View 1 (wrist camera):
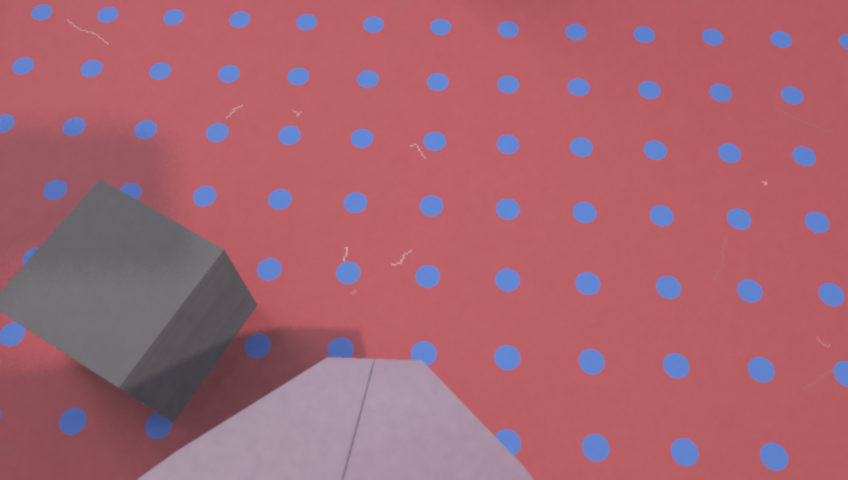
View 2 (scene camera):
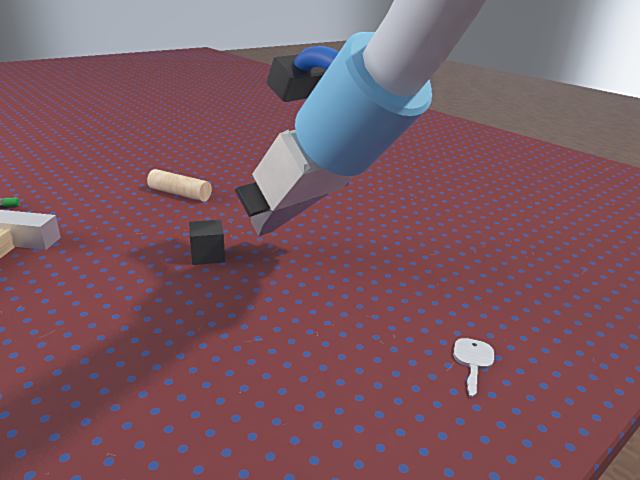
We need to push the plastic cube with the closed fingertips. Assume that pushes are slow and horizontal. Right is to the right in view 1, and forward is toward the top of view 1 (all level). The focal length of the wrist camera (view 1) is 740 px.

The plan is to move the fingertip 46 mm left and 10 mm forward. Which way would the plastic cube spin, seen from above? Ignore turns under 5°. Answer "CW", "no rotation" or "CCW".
CW

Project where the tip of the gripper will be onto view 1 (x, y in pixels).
(120, 340)

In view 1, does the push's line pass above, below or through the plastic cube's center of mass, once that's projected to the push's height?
Below it

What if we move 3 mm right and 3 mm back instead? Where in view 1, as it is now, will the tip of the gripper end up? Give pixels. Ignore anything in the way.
(393, 416)

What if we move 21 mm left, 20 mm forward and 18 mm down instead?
(281, 319)
